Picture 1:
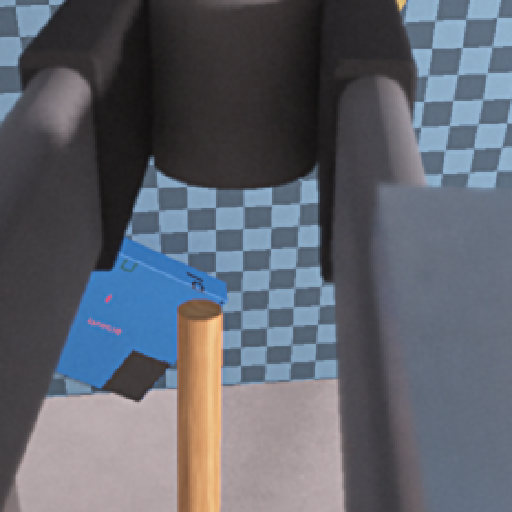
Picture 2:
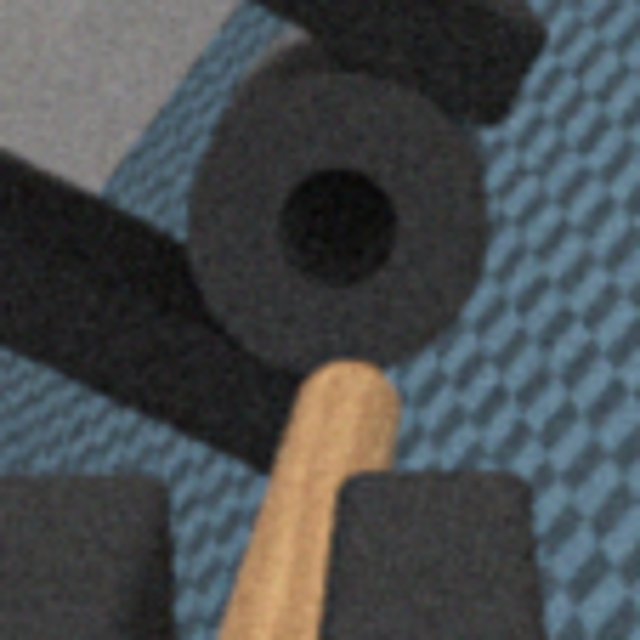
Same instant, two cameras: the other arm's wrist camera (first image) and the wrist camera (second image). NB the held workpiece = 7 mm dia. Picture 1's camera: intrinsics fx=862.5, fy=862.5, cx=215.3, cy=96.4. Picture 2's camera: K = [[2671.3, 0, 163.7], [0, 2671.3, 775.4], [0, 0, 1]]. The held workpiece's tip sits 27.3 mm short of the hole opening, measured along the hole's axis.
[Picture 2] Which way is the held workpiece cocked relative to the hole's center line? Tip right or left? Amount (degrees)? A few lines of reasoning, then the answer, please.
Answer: Tip at x=348, y=413
30 mm back along its center line: x=316, y=541
If it were straight, that would be at x=332, y=548
The difference has a component of 16.8 px left
At about 17.64 px/mm, that's 16.8 / 17.64 = 1.0 mm
Its tail end leans asin(1.0 / 30) = 2° that way, so its tip points right
Final answer: right, 2°

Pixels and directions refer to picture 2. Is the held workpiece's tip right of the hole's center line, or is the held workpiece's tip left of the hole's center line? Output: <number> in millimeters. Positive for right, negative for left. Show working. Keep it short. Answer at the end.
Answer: Tip at x=348, y=413, hole at x=337, y=228
Gap along the axis ≈ 27.3 mm
Pushed straight in, it lands at x=359, y=323
Its miss has a component of 24.3 px right
Scale that way ≈ 13.18 px/mm
Offset = 24.3 / 13.18 = 1.8 mm
Final answer: 1.8

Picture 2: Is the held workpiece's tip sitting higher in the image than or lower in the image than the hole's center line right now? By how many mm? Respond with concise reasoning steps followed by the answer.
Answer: Tip at x=348, y=413, hole at x=337, y=228
Gap along the axis ≈ 27.3 mm
Pushed straight in, it lands at x=359, y=323
Its miss has a component of 94.7 px down in the image
Scale that way ≈ 13.1 px/mm
Offset = 94.7 / 13.1 = 7.2 mm
Final answer: lower, 7.2 mm
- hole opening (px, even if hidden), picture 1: x=234, y=158
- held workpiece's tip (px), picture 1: x=199, y=309
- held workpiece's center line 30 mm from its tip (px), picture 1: x=199, y=473
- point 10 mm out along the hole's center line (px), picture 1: x=233, y=223
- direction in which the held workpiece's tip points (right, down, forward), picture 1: [0.01, -0.97, -0.26]
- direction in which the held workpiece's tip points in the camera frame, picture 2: [0.13, -0.37, 0.92]
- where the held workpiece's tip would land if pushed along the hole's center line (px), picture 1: x=199, y=144

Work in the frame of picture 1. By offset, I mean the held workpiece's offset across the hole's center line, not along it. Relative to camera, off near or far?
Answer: Far
